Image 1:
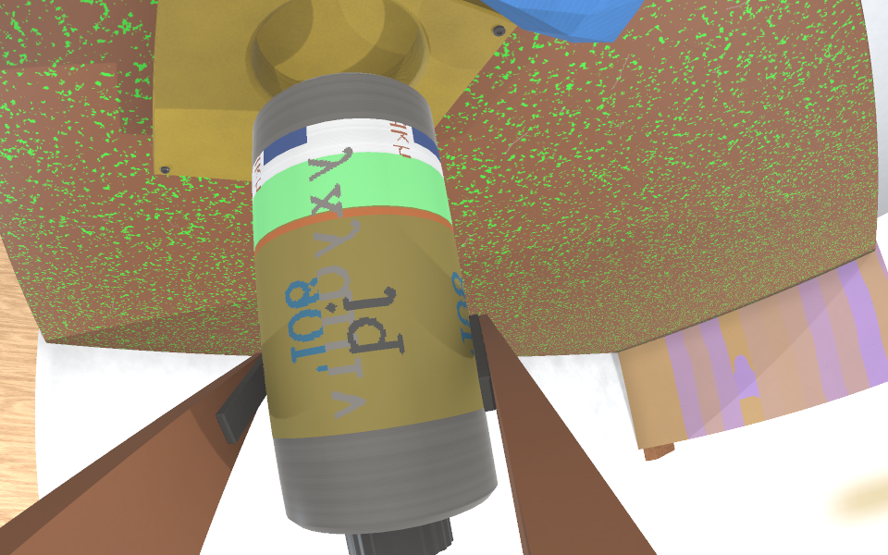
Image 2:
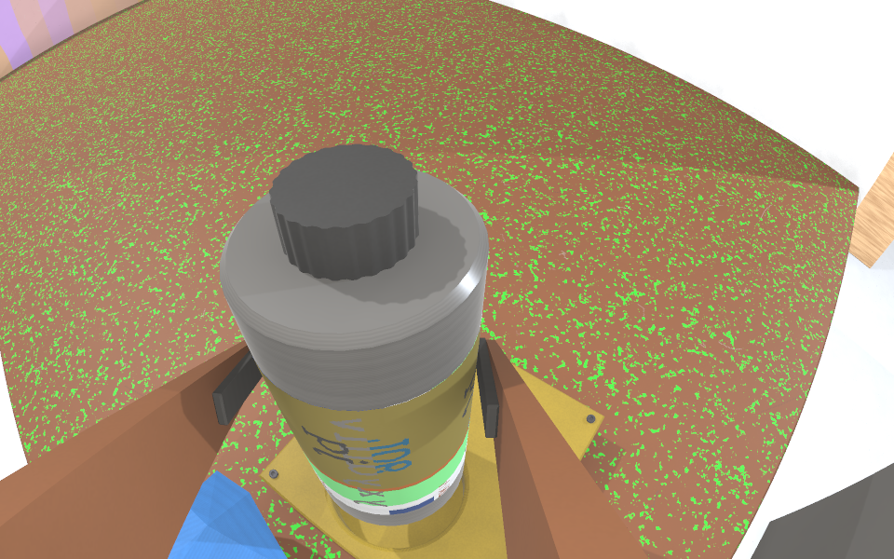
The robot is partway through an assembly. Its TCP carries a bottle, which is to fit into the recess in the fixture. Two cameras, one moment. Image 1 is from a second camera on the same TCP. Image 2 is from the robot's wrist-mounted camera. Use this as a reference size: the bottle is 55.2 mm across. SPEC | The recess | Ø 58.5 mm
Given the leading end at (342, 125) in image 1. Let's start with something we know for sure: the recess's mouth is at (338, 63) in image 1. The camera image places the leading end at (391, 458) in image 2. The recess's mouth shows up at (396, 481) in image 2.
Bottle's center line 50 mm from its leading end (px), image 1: (358, 281)
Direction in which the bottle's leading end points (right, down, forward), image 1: [-0.16, -0.96, 0.23]
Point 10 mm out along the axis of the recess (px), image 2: (393, 475)
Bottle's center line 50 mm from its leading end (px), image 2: (377, 391)
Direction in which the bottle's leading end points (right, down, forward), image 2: [-0.02, 0.70, 0.71]
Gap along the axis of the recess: 25.6 mm
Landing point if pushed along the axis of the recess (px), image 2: (396, 475)
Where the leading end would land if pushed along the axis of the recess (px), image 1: (339, 68)
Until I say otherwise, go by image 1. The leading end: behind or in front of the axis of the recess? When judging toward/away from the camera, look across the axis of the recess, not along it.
Behind
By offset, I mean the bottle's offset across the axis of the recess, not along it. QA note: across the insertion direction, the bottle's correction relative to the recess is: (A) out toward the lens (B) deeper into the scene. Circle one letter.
A
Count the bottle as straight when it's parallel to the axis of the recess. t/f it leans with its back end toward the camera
false
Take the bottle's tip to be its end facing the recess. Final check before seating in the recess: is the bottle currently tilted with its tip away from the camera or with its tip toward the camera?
It is tilted with its tip 6.1° toward the camera.
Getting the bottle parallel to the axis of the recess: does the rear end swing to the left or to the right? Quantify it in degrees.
Left, 1.4°
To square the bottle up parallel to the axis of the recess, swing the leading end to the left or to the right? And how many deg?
Right, 1.4°
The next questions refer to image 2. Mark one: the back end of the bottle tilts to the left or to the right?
right
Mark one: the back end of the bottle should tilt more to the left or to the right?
left
